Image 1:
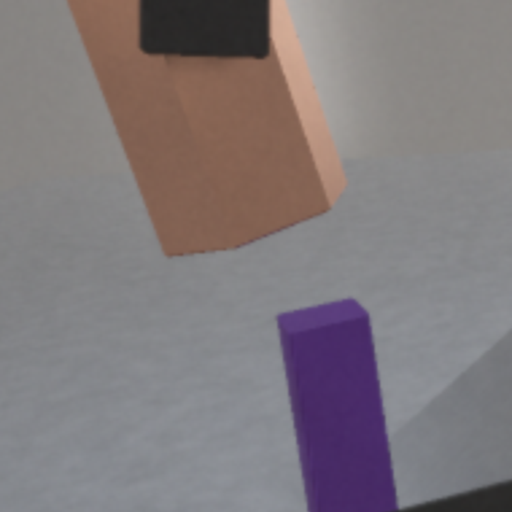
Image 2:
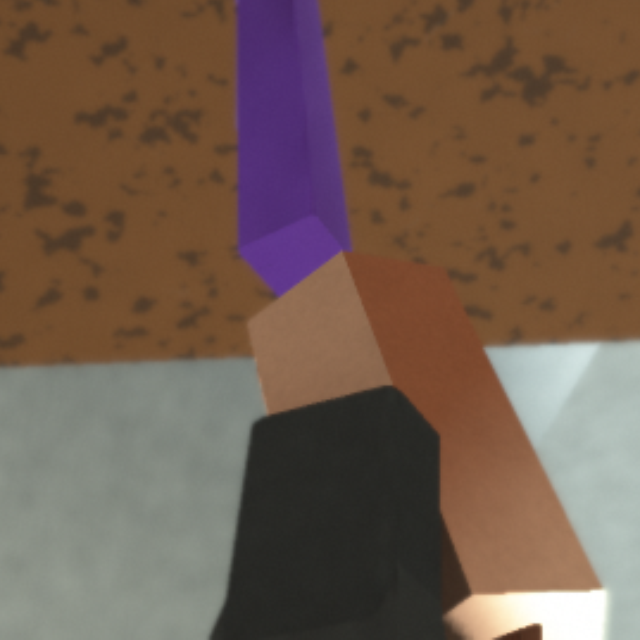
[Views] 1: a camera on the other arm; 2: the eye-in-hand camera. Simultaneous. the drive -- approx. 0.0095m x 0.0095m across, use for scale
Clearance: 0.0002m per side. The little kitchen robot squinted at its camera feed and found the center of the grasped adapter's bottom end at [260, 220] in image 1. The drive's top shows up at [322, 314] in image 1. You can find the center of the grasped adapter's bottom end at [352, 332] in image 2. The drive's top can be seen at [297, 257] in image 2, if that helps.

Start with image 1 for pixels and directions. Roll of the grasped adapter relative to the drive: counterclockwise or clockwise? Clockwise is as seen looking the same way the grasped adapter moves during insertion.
clockwise
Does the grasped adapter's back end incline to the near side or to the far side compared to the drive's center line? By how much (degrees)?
1.0° to the near side
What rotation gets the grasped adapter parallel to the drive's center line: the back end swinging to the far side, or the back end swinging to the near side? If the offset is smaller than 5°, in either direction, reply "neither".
neither
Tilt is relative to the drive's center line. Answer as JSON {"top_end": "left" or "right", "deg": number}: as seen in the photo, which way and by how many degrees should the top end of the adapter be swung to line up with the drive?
{"top_end": "right", "deg": 10.0}
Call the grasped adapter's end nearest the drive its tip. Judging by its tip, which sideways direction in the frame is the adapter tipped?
Right
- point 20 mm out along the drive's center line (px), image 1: [296, 149]
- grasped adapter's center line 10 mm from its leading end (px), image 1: [231, 139]
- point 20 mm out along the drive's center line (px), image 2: [308, 416]
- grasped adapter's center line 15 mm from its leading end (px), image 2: [397, 458]
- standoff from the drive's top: 12.5 mm
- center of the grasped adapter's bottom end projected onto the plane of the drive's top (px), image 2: [340, 240]
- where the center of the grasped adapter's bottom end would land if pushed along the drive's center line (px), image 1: [277, 324]
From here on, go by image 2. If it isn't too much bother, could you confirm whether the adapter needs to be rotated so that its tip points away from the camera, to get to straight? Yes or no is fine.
No
